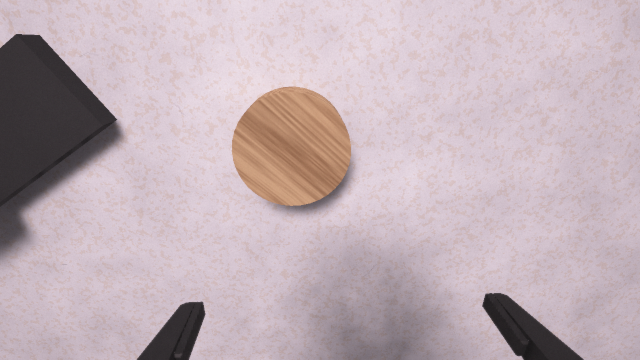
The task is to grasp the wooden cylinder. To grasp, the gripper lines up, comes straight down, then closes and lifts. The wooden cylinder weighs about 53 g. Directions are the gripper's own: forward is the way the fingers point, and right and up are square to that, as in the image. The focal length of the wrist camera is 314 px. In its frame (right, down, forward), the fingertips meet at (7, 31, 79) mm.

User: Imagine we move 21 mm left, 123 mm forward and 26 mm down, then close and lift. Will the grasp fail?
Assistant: Yes

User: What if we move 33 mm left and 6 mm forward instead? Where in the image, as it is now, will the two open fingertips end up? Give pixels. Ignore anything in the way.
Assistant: (82, 293) and (352, 285)
